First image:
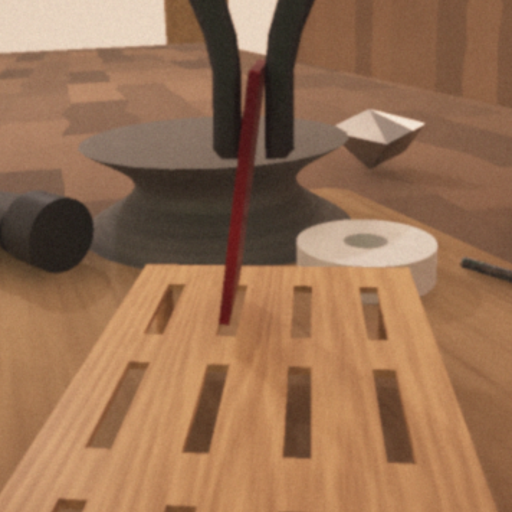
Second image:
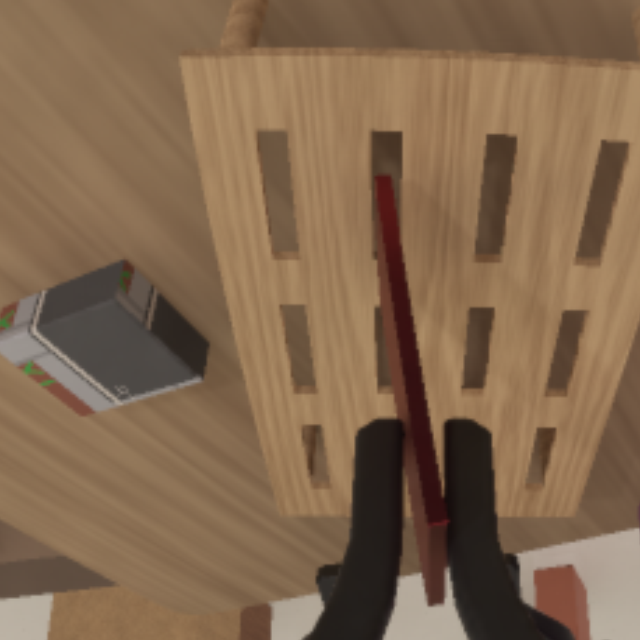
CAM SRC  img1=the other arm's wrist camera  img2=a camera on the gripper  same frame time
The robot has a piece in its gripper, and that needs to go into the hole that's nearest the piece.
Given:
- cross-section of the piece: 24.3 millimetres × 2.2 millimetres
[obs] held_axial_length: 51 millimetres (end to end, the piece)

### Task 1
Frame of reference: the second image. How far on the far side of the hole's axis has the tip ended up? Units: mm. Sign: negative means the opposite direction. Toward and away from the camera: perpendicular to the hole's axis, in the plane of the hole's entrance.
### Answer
3
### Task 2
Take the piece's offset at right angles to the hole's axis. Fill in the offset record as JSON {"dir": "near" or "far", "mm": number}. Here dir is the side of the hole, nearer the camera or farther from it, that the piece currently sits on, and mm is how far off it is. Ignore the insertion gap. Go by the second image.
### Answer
{"dir": "far", "mm": 3}
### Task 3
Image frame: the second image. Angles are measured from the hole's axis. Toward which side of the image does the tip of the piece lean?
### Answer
Left
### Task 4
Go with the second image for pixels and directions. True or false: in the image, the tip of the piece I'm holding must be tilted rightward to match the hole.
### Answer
True
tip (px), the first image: (230, 299)
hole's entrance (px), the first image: (233, 308)
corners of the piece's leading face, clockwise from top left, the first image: (230, 277), (240, 278), (229, 326), (218, 324)
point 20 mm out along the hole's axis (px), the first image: (229, 224)
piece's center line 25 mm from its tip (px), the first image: (243, 191)
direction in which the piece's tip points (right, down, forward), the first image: [-0.11, 0.96, 0.26]
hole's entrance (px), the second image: (386, 199)
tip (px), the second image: (384, 234)
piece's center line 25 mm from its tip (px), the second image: (405, 378)
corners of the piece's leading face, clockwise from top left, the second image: (374, 174), (391, 173), (392, 287), (378, 288)
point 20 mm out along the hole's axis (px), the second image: (379, 310)
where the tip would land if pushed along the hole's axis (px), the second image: (385, 216)
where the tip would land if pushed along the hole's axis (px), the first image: (230, 315)
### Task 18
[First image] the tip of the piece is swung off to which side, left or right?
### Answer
left
